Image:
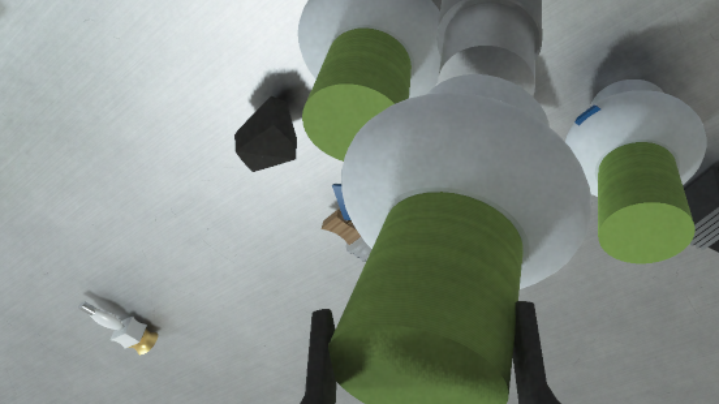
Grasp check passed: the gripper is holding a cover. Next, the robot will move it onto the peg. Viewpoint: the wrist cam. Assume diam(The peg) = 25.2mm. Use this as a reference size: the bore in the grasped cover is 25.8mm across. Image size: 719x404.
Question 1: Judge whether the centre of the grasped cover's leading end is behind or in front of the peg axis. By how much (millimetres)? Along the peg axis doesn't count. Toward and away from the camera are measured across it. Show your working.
Leading end at [483, 128], peg at [486, 86]
Gap along the axis ≈ 19.7 mm
Pushed straight on, it lands at [486, 78]
Its miss has a component of 8.5 px toward the viewer
Scale that way ≈ 3.15 px/mm
Offset = 8.5 / 3.15 = 2.7 mm
So: in front, 2.7 mm

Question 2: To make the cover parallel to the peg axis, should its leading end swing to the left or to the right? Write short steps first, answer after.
Leading end at [483, 128]
50 mm back along its center line: [438, 296]
If it were straight, that would be at [472, 300]
The difference has a component of 34.4 px to the left
At about 5.2 px/mm, that's 34.4 / 5.2 = 6.6 mm
Its rear end leans asin(6.6 / 50) = 8° that way, so its leading end points to the right
So: left
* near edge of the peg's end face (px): [488, 45]
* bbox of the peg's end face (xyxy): [437, 45, 535, 123]
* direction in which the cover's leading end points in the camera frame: [0.21, -0.73, 0.65]
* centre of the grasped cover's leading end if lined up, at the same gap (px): [482, 137]
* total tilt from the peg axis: 8°
